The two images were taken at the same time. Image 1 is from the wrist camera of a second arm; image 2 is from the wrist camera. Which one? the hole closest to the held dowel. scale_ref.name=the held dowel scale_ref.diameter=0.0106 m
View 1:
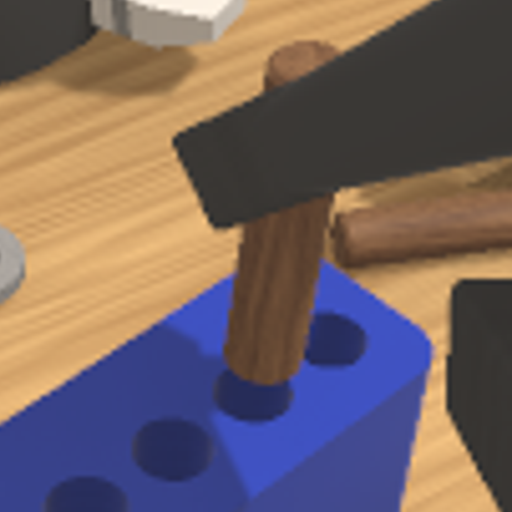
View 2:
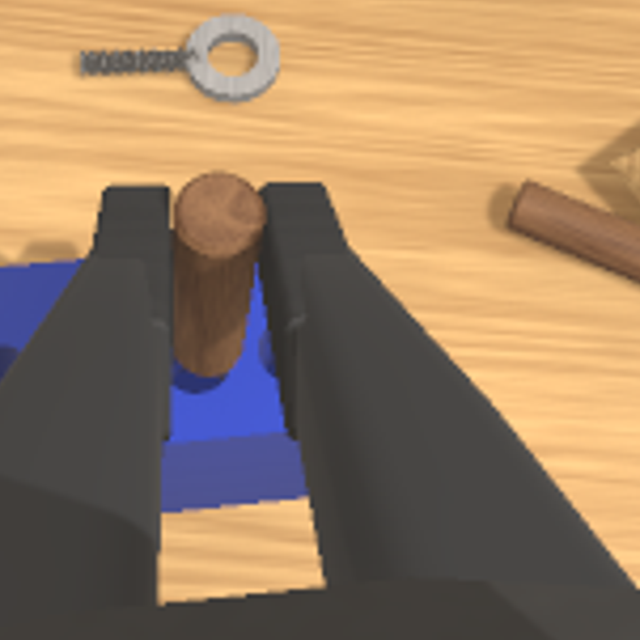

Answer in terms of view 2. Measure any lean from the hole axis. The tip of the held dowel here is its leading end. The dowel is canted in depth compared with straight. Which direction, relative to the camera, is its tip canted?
Away from the camera
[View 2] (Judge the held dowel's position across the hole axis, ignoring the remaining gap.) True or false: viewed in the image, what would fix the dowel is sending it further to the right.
False
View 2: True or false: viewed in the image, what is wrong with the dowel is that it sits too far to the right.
True
